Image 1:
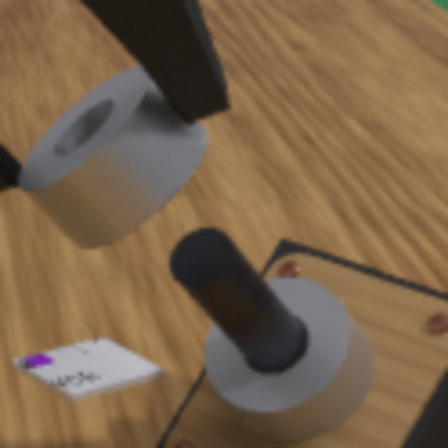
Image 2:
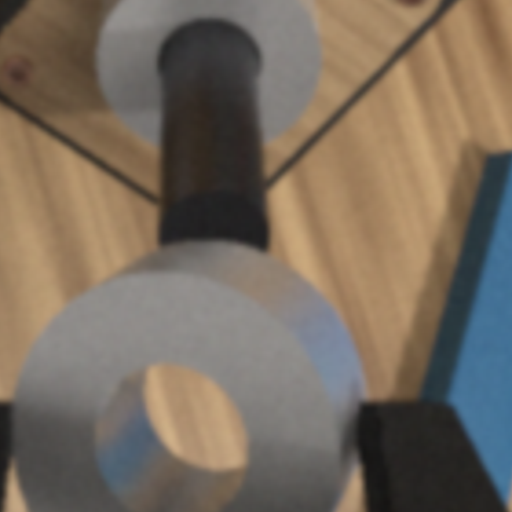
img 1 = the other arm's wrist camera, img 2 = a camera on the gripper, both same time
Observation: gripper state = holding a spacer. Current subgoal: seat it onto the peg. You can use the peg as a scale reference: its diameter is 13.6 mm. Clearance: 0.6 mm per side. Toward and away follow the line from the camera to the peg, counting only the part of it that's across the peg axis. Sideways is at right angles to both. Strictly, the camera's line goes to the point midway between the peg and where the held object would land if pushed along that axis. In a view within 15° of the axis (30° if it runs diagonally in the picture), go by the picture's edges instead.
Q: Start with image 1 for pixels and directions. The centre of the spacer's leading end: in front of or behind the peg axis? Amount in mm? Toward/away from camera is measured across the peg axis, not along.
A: Behind, 0.7 mm
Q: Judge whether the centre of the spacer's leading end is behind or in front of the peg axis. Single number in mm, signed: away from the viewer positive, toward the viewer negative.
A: +0.7
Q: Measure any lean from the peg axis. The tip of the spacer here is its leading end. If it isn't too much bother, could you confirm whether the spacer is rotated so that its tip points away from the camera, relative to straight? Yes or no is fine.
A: No
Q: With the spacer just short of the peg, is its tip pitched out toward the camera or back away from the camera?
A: Out toward the camera
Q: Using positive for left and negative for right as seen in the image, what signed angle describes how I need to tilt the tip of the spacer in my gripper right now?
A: 3°
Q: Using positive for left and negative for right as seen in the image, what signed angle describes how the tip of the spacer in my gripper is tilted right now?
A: -3°
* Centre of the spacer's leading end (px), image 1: (140,188)
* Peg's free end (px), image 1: (200,257)
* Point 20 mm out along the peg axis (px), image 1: (159,208)
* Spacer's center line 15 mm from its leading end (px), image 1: (87,133)
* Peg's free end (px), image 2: (214,237)
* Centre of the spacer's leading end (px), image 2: (213,396)
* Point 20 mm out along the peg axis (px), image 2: (217,351)
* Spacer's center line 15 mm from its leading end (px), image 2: (173,440)
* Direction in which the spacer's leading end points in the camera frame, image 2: [0.27, 0.04, 0.96]
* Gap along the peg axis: 27.4 mm
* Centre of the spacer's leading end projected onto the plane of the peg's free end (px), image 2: (209,233)
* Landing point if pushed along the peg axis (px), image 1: (198,255)
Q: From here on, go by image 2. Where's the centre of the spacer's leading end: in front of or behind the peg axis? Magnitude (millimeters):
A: In front, 0.5 mm
